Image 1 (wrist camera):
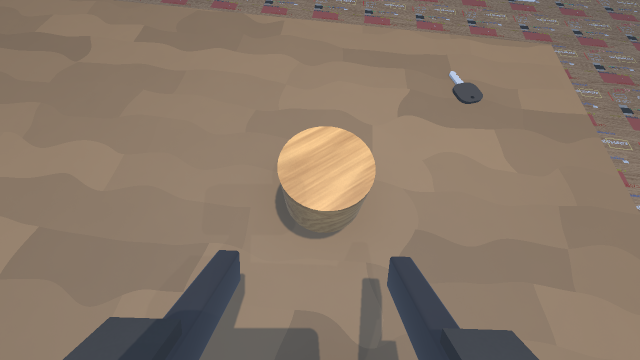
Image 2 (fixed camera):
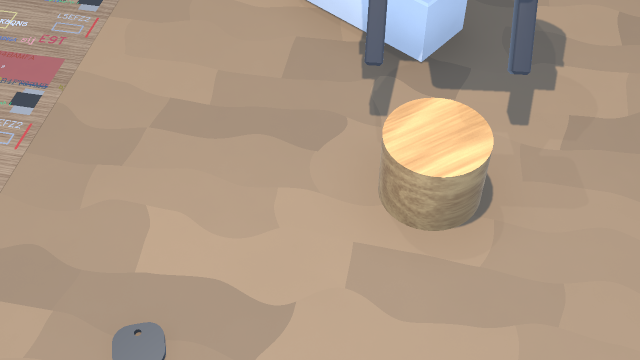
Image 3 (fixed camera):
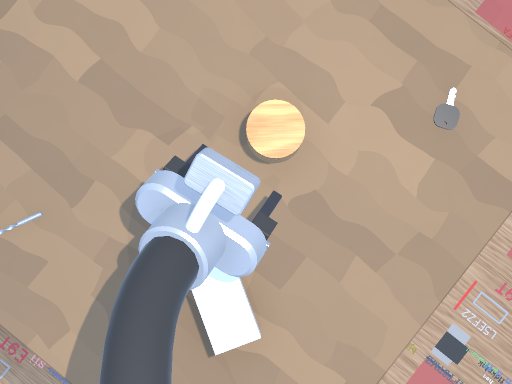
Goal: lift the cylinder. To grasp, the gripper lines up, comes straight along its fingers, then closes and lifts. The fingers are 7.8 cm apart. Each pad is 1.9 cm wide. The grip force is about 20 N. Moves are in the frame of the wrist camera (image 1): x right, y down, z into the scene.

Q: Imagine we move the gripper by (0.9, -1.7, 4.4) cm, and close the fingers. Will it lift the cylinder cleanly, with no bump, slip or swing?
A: No.

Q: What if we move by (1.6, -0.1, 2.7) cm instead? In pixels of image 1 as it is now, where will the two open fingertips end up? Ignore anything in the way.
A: (279, 248) and (400, 252)

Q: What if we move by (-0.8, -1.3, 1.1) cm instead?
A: (232, 234) and (367, 239)
